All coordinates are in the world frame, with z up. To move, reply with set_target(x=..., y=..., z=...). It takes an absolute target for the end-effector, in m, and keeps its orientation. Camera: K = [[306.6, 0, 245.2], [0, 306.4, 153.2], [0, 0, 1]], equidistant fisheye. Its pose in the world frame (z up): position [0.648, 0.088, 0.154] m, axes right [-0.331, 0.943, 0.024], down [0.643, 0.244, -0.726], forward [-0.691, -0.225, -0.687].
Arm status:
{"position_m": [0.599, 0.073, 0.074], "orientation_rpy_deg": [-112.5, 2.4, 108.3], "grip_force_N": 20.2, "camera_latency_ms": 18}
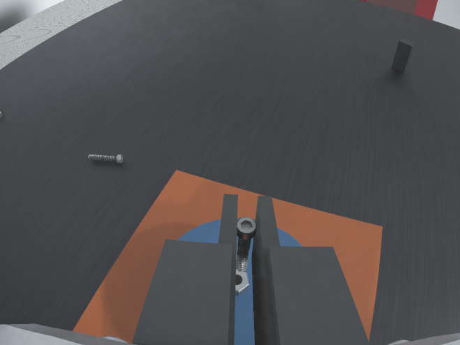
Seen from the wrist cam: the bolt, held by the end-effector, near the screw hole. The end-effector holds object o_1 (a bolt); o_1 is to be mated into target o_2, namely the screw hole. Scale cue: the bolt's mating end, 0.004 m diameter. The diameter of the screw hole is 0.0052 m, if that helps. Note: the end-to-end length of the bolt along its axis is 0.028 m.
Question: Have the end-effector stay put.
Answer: set_target(x=0.599, y=0.073, z=0.074)
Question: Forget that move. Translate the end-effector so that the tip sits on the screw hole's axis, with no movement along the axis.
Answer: set_target(x=0.595, y=0.070, z=0.074)
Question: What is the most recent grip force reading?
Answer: 20.2 N
